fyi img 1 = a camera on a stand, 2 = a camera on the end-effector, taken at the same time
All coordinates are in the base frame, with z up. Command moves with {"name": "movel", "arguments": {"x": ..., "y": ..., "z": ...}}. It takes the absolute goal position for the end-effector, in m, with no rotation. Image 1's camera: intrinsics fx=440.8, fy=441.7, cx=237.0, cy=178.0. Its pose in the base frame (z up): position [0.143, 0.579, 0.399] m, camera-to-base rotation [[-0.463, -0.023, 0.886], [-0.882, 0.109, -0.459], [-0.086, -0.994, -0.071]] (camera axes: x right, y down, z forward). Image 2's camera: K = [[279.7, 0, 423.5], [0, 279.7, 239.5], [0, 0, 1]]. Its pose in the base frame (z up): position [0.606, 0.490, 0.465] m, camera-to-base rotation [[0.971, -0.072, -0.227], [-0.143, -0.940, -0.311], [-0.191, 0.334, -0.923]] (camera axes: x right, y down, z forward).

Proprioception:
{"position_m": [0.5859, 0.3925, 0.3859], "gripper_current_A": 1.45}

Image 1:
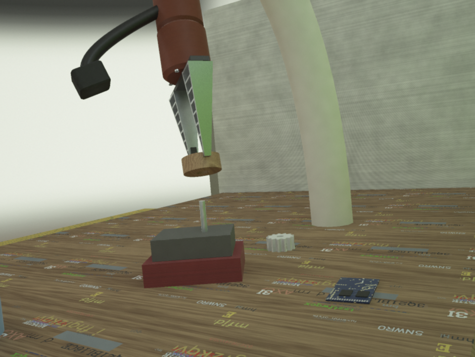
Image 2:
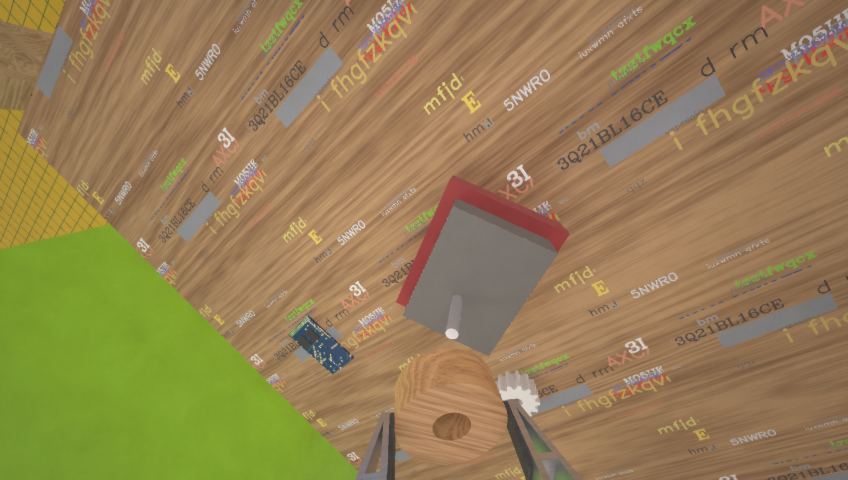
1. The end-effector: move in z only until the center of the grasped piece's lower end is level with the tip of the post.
{"name": "movel", "arguments": {"x": 0.5859, "y": 0.3925, "z": 0.3553}}
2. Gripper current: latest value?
1.45 A
